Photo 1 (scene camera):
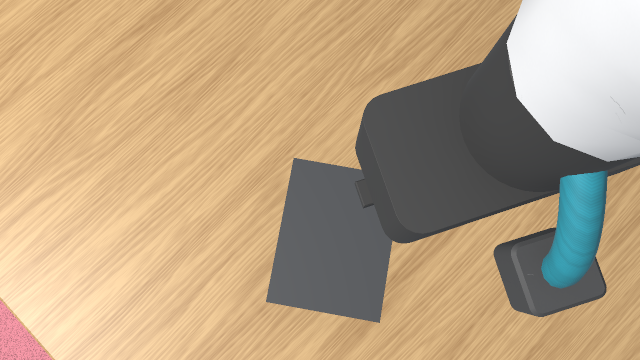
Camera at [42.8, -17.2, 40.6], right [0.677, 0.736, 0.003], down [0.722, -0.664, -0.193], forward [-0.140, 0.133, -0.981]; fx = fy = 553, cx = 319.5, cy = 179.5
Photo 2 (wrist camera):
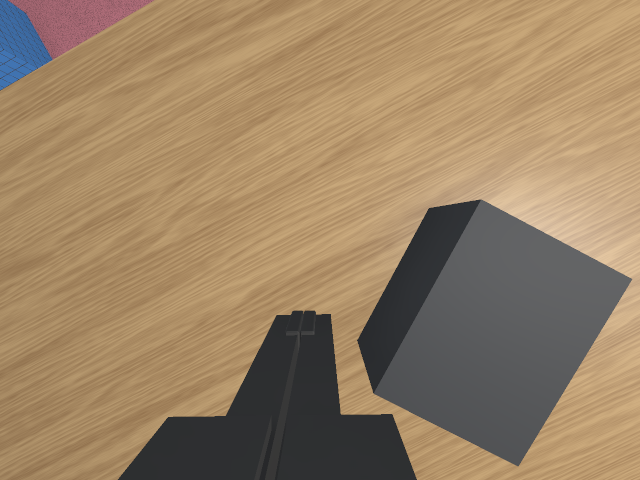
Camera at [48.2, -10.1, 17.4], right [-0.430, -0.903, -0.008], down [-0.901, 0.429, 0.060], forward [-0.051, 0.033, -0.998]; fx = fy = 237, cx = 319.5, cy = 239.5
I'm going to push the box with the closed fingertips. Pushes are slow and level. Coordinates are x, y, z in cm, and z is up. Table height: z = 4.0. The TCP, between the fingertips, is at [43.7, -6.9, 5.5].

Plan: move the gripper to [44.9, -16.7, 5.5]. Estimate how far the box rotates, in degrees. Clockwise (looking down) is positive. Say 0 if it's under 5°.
23

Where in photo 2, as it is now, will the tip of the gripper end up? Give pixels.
[471, 228]

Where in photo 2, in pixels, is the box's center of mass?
[466, 316]

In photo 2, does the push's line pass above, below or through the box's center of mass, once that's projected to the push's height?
Above it

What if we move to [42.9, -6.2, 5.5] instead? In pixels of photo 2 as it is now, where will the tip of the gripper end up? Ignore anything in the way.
[298, 350]

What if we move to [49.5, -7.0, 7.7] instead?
[241, 228]

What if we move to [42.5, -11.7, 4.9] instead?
[396, 309]

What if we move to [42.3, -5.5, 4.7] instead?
[292, 358]
